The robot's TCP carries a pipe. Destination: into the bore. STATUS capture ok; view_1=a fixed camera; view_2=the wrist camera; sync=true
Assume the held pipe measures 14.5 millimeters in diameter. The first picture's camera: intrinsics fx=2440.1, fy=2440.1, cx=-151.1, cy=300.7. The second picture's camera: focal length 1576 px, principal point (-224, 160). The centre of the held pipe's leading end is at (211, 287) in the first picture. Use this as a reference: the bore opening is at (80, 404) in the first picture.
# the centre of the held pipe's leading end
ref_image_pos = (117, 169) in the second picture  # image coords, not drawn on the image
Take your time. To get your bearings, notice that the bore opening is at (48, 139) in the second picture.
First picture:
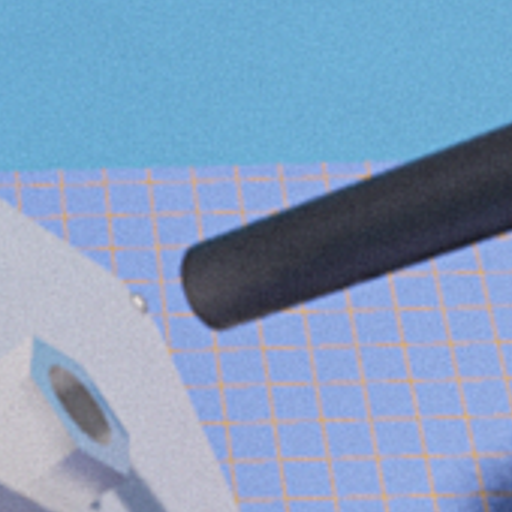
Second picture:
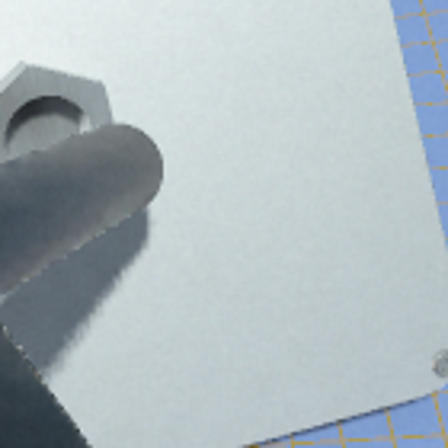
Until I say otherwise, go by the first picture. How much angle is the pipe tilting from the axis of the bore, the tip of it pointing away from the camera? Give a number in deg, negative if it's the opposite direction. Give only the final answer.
22
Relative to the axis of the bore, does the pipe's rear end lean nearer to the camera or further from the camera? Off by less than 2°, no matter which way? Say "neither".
nearer
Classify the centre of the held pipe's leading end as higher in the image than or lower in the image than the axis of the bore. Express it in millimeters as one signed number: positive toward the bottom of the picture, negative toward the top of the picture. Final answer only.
-3
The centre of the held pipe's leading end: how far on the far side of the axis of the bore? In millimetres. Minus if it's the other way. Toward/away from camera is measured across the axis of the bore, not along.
5
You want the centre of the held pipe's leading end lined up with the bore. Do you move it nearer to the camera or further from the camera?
nearer
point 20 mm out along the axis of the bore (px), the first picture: (180, 331)
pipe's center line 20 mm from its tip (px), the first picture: (314, 249)
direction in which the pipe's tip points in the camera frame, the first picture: [-0.66, 0.27, 0.70]
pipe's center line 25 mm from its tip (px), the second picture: (75, 189)
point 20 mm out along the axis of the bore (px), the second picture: (70, 156)
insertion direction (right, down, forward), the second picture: [0.00, -0.15, 0.99]
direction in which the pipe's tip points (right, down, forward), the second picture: [0.43, -0.11, 0.90]
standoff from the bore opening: 27 mm
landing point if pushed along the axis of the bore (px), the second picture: (83, 144)
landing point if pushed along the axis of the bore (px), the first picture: (79, 384)
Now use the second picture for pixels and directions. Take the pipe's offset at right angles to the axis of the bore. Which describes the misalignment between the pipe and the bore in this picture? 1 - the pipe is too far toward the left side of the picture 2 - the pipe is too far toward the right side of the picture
2
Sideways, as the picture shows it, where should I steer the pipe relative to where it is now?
Further left
